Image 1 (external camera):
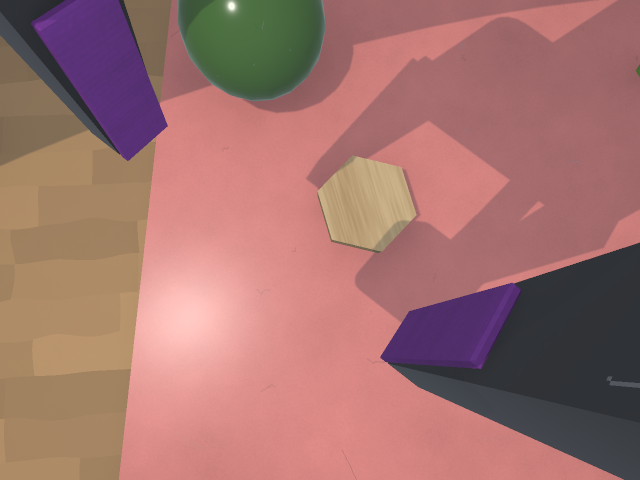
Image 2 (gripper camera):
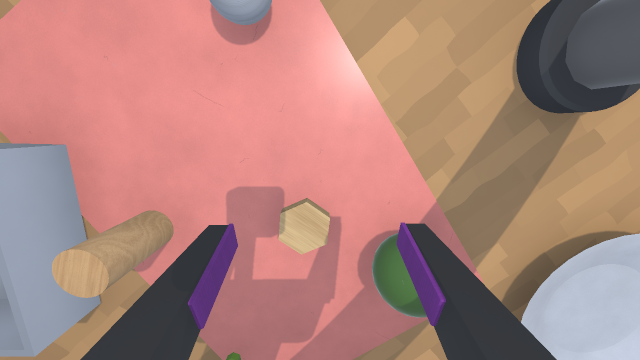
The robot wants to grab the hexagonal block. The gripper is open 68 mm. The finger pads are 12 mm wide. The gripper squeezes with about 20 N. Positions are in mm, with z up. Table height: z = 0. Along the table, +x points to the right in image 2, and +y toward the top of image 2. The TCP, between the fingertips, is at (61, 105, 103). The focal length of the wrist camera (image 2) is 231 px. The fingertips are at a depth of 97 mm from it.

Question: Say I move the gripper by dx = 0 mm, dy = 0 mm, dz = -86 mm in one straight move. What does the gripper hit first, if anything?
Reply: Nothing

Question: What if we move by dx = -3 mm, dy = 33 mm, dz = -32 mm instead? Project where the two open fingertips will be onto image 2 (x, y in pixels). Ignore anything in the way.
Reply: (245, 147) and (375, 147)

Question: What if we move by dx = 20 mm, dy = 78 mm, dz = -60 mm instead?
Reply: (292, 67) and (406, 67)

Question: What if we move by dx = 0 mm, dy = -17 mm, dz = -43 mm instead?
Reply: (261, 227) and (372, 227)

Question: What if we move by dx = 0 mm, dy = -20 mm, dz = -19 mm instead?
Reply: (251, 253) and (382, 252)

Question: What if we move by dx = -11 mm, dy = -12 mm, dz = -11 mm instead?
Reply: (222, 246) and (364, 245)

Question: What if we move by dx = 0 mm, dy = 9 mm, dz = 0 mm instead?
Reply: (234, 213) and (399, 212)

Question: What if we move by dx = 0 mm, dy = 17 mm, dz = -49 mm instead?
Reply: (261, 172) and (372, 171)

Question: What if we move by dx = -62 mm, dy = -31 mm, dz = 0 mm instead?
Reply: (102, 299) and (255, 297)
